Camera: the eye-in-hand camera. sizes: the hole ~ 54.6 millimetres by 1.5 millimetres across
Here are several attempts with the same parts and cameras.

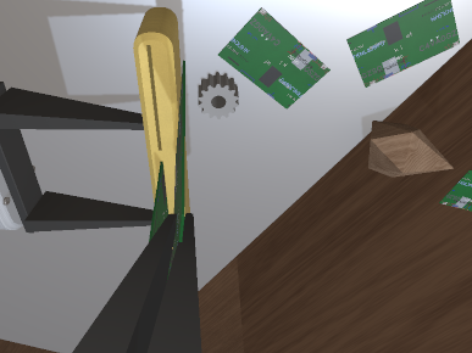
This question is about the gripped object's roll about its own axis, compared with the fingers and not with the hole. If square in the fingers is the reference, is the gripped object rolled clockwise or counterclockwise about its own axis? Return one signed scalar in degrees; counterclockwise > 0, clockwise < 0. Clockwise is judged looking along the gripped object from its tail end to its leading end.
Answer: -7
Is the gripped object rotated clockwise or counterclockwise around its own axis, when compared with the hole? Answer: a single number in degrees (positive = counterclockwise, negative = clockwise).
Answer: -7
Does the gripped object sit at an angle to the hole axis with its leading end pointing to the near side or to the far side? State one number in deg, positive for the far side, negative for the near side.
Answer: -3
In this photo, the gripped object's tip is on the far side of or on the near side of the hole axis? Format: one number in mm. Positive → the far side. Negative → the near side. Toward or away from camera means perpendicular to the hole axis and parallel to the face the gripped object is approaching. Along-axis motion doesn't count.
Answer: 2.1
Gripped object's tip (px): (179, 113)
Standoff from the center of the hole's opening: 2.7 mm

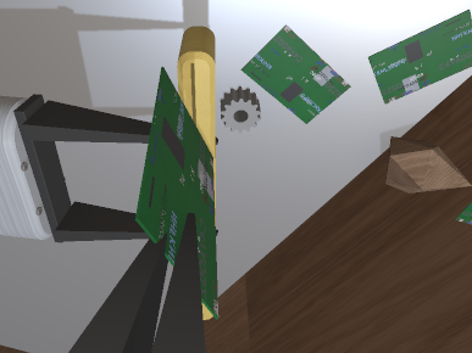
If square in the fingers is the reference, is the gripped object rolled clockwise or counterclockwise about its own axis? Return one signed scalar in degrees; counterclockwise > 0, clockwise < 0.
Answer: 22
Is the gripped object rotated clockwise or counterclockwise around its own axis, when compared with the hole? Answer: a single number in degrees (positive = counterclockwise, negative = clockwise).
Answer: 23
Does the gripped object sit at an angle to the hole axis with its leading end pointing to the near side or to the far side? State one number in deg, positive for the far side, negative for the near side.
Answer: -3
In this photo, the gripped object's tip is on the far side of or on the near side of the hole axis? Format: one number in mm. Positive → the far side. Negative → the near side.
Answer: -2.5
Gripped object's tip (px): (189, 115)
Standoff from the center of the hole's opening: 2.3 mm

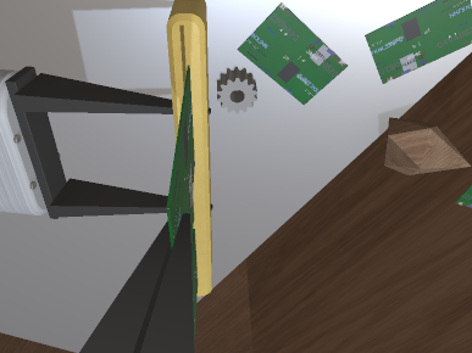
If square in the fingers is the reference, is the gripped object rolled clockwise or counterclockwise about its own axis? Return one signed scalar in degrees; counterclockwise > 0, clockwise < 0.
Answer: 0
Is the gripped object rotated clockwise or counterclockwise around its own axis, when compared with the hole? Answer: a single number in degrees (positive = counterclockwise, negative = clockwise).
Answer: 0
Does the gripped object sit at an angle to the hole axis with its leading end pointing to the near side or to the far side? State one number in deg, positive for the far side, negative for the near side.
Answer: -2
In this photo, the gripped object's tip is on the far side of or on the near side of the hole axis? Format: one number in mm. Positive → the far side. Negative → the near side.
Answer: 12.6
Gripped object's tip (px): (191, 118)
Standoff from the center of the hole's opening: 10.1 mm

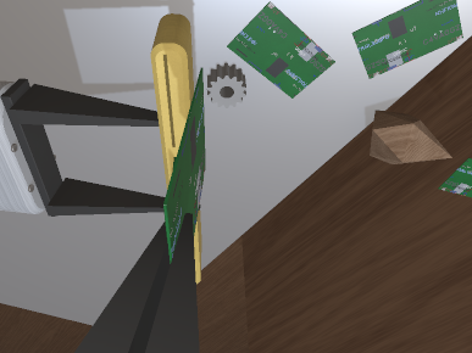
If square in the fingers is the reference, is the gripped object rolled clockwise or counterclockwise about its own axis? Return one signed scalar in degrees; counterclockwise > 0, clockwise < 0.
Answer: 0
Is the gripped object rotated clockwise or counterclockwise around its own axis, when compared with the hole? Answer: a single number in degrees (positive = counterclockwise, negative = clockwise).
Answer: 0
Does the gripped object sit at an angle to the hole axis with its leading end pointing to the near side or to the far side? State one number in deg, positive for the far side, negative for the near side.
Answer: 4
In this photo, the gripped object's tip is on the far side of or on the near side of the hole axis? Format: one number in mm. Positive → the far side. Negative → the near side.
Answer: -3.4
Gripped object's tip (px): (203, 121)
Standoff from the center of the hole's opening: 15.7 mm

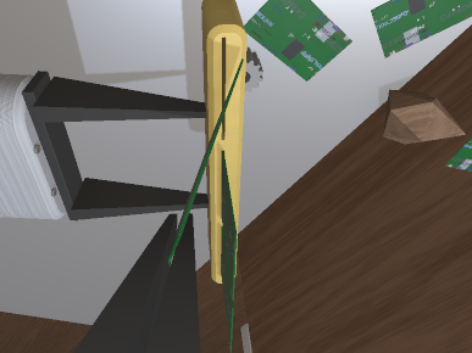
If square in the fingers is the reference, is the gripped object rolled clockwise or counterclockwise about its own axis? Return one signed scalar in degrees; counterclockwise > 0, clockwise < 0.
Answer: -17
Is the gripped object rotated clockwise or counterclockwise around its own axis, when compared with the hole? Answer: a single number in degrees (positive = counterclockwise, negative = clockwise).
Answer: -16
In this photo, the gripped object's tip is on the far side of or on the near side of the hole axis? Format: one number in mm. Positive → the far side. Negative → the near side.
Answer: 4.2
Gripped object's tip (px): (224, 106)
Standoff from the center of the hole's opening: 3.7 mm

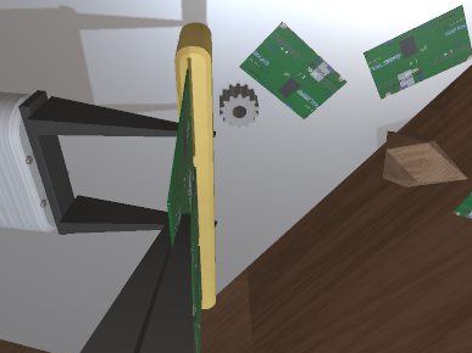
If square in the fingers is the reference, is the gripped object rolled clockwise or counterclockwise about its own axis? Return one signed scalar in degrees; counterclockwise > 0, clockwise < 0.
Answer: 0
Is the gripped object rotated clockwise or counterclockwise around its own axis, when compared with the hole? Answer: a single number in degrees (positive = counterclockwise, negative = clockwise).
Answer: 0
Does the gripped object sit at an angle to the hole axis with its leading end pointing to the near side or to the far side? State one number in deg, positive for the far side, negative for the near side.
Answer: 0
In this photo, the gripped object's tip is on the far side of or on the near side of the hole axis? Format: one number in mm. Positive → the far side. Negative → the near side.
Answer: 0.0
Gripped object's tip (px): (190, 122)
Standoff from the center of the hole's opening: 11.0 mm

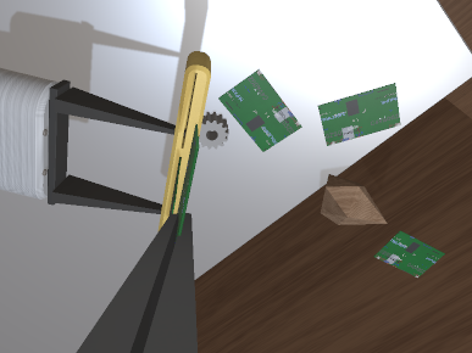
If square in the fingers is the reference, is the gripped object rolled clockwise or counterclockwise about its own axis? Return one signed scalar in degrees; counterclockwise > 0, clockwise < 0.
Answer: -13
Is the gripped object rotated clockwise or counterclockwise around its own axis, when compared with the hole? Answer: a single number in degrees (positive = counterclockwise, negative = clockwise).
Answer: -1
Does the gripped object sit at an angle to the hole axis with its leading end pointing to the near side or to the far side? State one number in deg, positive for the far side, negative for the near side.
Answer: 20
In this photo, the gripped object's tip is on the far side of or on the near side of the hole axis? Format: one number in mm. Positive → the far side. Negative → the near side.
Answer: 1.9
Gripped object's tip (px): (185, 177)
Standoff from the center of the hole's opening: 77.9 mm

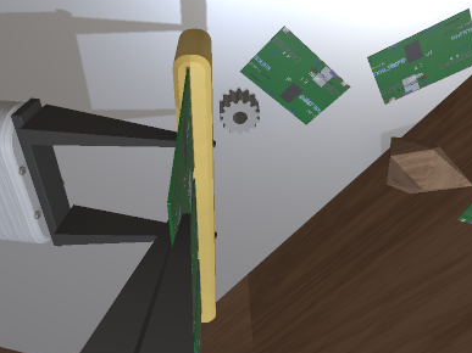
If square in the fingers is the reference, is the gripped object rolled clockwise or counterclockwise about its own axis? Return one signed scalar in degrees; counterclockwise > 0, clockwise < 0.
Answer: 0
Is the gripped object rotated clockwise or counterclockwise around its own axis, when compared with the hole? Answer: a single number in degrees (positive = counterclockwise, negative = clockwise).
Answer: 0
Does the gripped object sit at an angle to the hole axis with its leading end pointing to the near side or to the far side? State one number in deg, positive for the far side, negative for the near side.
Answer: 0
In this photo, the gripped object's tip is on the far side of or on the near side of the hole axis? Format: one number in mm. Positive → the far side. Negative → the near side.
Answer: 0.1
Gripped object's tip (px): (190, 122)
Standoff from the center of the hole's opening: 0.7 mm
